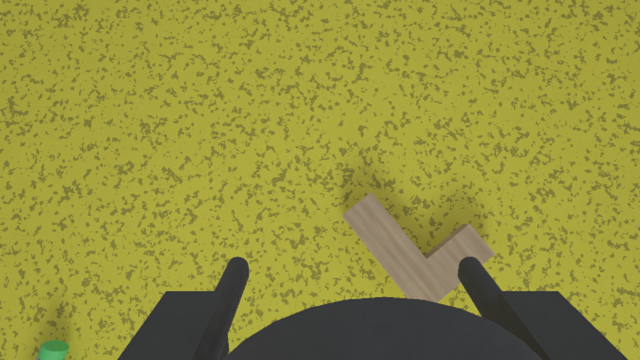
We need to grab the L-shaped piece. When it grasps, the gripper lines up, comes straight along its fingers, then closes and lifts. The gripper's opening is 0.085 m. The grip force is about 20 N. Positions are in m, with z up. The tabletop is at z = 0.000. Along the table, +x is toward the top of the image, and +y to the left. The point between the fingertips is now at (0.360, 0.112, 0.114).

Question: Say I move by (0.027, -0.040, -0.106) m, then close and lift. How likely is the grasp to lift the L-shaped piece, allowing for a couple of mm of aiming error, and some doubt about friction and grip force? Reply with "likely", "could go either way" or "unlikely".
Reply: could go either way

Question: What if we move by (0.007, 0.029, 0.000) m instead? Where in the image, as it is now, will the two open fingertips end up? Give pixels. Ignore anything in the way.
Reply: (178, 252) and (384, 252)

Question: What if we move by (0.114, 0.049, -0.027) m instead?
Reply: (172, 42) and (333, 40)

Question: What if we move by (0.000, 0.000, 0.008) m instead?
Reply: (245, 271) and (464, 271)

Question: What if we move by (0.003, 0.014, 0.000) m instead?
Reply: (215, 261) and (422, 261)

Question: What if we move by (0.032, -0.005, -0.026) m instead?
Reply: (271, 197) and (446, 197)

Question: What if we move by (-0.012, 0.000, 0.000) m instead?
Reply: (248, 298) and (459, 298)

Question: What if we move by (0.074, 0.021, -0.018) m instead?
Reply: (218, 109) and (394, 107)
